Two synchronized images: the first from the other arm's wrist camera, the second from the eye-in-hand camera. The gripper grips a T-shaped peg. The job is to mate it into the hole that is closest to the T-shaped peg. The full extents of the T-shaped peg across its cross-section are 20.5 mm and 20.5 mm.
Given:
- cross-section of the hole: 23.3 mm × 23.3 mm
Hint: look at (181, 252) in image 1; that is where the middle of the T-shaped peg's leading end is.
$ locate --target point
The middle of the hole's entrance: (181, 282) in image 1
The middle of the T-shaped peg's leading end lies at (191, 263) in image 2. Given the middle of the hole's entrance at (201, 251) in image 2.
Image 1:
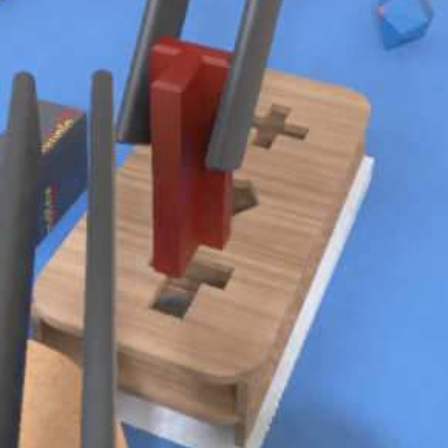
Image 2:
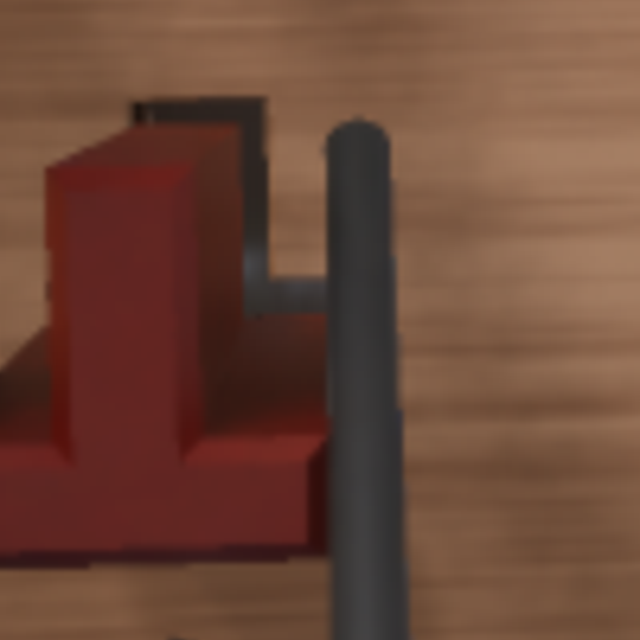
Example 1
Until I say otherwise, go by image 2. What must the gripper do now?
It's lined up and straight, so slide it straight in.
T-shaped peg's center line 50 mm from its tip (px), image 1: (182, 103)
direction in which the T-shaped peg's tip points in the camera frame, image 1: [-0.01, 0.83, 0.55]
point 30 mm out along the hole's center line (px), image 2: (178, 285)
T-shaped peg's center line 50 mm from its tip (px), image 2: (140, 342)
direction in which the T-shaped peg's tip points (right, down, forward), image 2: [-0.06, -0.04, 1.00]
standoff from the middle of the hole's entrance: 12 mm
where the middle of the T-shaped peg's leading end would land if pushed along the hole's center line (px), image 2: (200, 251)
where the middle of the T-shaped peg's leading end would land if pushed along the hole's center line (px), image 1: (181, 282)
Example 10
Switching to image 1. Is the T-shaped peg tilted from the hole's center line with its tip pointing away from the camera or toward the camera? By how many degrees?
0°
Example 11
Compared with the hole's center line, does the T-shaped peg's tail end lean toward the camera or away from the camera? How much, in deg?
0°
